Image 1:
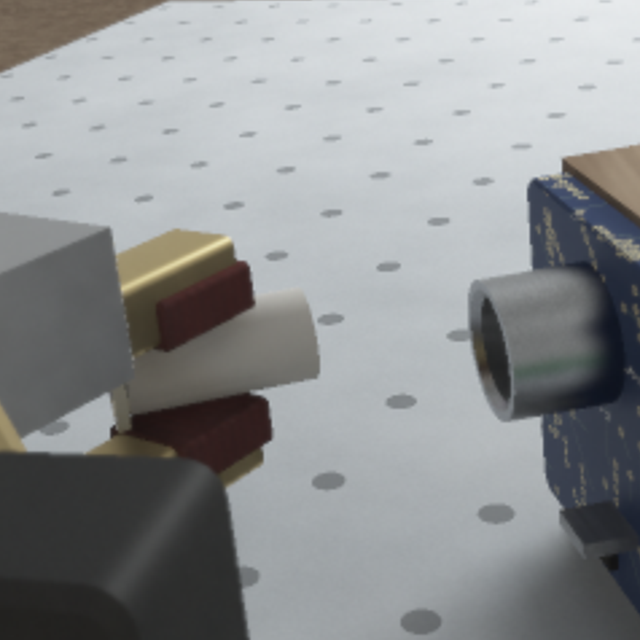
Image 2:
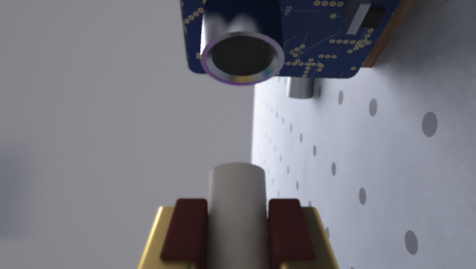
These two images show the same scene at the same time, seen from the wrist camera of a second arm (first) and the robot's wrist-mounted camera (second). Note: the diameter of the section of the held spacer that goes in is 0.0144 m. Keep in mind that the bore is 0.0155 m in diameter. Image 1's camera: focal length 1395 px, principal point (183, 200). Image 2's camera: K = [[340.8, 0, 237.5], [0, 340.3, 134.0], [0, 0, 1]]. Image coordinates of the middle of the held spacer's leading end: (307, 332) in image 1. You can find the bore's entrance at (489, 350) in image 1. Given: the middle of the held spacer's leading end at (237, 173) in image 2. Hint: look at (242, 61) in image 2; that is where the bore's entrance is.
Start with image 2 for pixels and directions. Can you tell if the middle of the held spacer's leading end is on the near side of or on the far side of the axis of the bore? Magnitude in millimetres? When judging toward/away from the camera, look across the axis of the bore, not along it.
Far side, 16.3 mm

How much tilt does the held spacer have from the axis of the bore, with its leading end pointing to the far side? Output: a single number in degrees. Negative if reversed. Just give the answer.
3

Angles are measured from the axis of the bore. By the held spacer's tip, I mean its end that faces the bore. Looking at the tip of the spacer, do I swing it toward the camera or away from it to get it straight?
Toward
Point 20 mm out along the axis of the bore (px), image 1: (355, 374)
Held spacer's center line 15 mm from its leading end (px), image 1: (213, 351)
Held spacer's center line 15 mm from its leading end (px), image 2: (237, 232)
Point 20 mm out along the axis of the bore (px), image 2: (243, 132)
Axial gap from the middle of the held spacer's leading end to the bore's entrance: 23.8 mm
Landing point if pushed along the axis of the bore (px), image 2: (237, 97)
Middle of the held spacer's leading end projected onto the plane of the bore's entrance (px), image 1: (456, 306)

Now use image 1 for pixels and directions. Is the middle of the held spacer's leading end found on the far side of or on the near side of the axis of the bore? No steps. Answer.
Far side

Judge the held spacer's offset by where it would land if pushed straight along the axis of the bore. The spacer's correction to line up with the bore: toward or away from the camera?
Toward

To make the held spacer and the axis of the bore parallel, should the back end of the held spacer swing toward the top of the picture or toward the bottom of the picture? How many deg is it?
Up, 1 deg

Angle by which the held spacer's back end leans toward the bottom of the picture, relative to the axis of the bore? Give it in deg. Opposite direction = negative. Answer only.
1
